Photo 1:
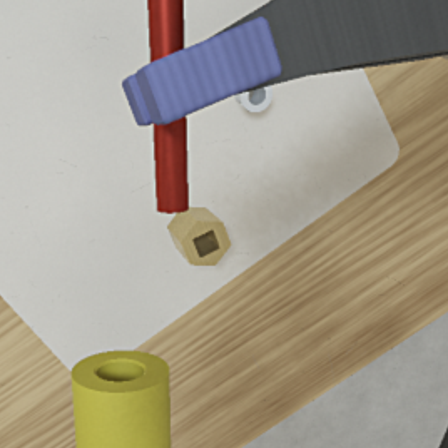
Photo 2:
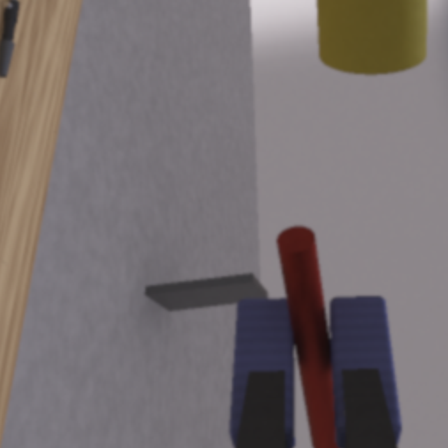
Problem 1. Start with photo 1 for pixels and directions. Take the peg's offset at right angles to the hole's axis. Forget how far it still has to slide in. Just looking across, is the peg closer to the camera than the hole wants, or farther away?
farther away
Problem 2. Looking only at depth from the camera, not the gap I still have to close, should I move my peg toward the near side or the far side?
Toward the near side.
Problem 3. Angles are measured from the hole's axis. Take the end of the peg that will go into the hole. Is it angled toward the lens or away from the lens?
Away from the lens
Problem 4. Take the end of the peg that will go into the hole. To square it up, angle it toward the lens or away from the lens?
Toward the lens
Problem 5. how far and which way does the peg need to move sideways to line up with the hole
9.9 mm left
